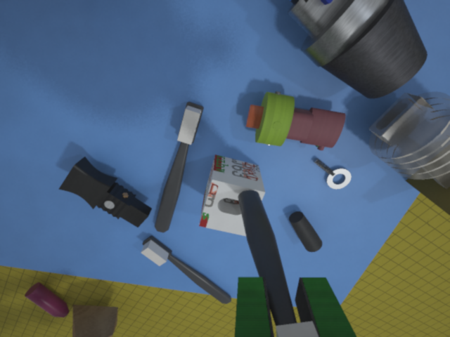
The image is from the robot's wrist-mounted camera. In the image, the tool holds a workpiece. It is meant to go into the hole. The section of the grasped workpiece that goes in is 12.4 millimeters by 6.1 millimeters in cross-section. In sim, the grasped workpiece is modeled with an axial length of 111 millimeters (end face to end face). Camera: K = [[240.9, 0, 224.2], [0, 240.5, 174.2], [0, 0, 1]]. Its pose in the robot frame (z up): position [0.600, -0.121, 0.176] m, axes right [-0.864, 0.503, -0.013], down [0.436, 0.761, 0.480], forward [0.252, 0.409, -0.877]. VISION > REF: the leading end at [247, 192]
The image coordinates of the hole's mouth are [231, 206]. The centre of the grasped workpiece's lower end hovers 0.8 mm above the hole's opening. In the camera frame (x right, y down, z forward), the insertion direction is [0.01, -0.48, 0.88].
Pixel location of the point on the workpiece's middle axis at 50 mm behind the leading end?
[264, 250]
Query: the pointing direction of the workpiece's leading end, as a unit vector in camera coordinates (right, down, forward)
[-0.05, -0.40, 0.91]
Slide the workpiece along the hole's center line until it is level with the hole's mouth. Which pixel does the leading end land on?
[247, 192]
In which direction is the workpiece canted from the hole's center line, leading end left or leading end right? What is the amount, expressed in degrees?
Left, 4°
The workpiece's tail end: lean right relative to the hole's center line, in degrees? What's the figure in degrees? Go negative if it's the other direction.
4
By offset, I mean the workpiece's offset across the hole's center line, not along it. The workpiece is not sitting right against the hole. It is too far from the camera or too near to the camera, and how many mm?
Too near to the camera, by 10.0 mm.
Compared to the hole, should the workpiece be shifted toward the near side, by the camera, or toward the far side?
Toward the far side, 10.0 mm.
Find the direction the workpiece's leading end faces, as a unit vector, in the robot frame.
[0.10, 0.04, -0.99]
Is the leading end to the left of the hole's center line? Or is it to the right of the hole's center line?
Right
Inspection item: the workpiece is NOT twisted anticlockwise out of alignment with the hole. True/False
False
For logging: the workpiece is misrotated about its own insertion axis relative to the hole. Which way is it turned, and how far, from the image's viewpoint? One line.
counterclockwise 22 degrees
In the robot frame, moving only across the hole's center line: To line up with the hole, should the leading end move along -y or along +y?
+y
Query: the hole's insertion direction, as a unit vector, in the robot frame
[0.00, 0.00, -1.00]
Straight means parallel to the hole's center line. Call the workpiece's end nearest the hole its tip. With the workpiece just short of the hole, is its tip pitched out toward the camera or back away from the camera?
Back away from the camera
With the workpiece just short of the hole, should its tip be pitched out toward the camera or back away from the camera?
Out toward the camera
